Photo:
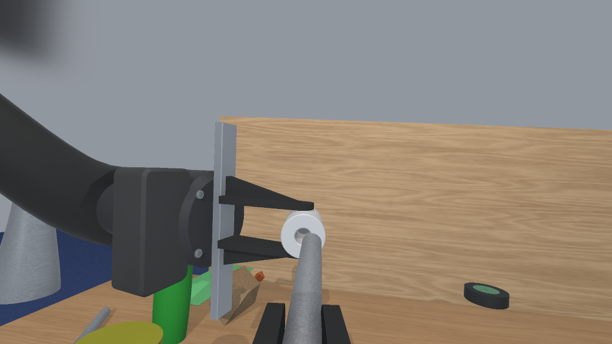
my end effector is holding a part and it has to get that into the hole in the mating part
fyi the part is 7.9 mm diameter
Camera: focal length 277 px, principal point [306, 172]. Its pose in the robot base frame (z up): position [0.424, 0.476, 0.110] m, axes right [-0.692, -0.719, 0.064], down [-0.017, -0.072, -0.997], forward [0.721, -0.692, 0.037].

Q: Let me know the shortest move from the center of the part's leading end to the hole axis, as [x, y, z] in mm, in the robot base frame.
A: [2.8, 2.5, -4.1]
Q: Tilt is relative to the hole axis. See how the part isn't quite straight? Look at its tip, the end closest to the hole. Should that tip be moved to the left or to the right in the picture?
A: Left
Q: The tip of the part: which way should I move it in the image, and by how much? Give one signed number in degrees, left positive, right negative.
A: 2.8°
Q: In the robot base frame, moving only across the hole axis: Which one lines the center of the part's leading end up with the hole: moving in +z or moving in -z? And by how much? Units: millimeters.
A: -z, 4 mm
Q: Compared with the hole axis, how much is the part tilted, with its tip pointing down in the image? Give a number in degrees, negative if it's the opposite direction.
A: -5.2
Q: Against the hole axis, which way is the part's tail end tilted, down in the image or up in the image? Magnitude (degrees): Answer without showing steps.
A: down, 5.2 deg
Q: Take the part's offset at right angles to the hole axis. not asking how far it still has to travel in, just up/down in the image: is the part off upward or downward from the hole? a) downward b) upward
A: b
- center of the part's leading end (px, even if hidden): [311, 241]
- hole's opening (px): [303, 236]
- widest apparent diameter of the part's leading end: 15 px
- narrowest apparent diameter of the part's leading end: 14 px
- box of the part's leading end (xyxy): [304, 234, 319, 249]
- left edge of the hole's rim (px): [294, 236]
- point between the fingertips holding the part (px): [302, 322]
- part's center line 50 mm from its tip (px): [304, 318]
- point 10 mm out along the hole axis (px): [302, 242]
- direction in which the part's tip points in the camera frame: [0.05, -0.10, 0.99]
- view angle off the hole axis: 13.9 deg
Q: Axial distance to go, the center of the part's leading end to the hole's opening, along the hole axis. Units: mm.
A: Unclear from nearly end-on: about 13 to 28 mm. A side view would settle it.
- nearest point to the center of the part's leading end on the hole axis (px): [302, 251]
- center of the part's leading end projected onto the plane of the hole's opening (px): [311, 229]
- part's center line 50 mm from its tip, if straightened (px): [315, 299]
